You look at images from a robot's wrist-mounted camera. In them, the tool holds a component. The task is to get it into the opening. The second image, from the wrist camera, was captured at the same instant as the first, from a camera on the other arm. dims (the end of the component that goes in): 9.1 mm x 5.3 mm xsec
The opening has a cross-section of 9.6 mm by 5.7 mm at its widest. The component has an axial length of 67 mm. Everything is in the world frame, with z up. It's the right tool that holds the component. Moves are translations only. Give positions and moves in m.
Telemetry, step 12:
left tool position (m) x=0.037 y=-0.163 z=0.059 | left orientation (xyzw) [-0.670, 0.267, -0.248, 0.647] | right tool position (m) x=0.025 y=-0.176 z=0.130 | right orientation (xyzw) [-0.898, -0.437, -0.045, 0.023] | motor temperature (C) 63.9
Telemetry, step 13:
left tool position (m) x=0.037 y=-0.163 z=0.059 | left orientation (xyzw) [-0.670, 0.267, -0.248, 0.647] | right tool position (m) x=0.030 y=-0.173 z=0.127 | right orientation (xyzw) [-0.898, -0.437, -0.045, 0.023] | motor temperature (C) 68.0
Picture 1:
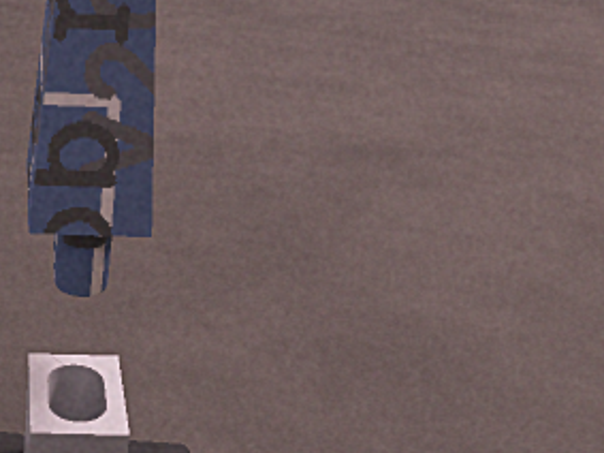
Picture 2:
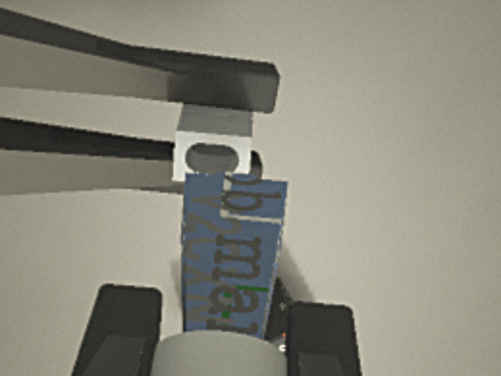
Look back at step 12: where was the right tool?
x=0.025 y=-0.176 z=0.130

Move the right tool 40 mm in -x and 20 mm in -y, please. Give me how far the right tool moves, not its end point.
x=-0.040 y=-0.020 z=0.000
